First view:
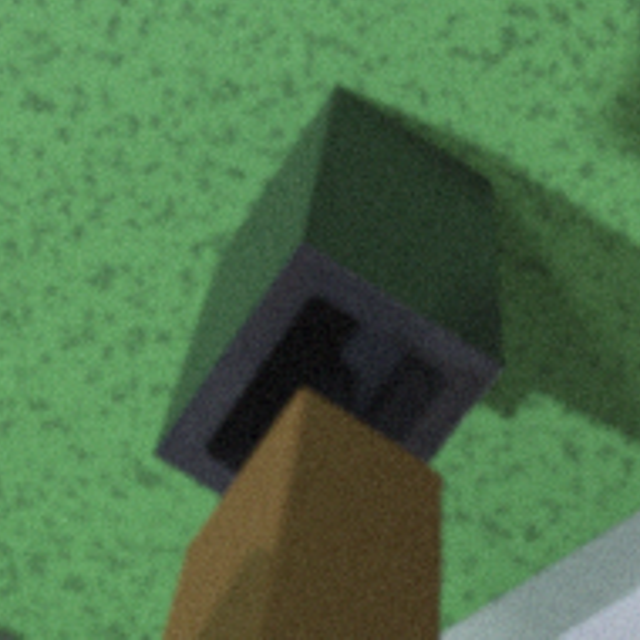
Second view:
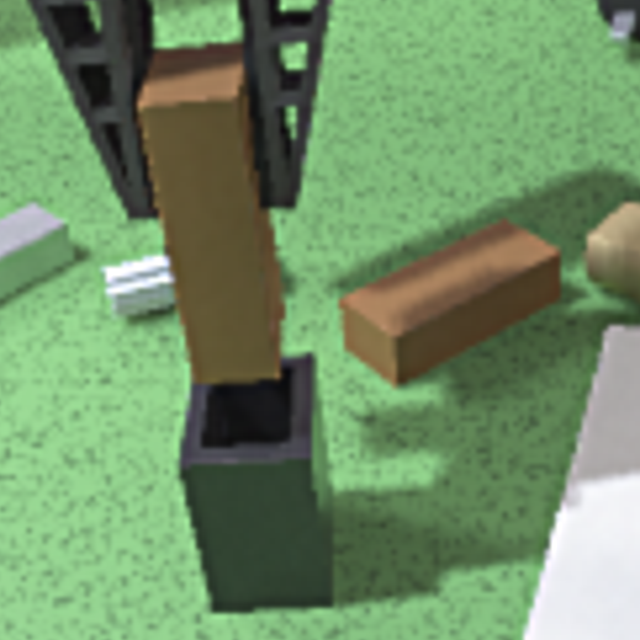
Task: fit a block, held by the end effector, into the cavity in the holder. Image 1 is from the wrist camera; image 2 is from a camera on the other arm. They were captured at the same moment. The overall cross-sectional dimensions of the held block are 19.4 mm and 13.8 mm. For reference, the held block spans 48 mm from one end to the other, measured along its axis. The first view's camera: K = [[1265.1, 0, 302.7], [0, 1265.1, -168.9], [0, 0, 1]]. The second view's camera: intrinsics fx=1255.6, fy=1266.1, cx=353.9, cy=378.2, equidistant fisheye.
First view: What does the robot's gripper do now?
It's lined up and straight, so guide it straight in.
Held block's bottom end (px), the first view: [312, 515]
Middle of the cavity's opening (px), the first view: [323, 415]
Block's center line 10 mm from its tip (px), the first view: [297, 611]
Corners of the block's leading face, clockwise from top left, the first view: [303, 386], [447, 476], [321, 638], [183, 551]
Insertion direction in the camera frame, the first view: [0.11, -0.20, 0.97]
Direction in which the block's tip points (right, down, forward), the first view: [0.12, -0.20, 0.97]
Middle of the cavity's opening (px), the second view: [249, 405]
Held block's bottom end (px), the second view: [240, 343]
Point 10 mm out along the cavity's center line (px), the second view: [240, 357]
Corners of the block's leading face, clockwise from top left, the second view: [204, 311], [285, 305], [280, 378], [192, 384]
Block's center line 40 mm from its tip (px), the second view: [202, 121]
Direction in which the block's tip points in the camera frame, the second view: [0.09, 0.78, 0.62]
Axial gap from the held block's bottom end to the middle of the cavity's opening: 13 mm
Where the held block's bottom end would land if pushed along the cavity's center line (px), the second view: [250, 404]
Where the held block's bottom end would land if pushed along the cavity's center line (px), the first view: [327, 415]
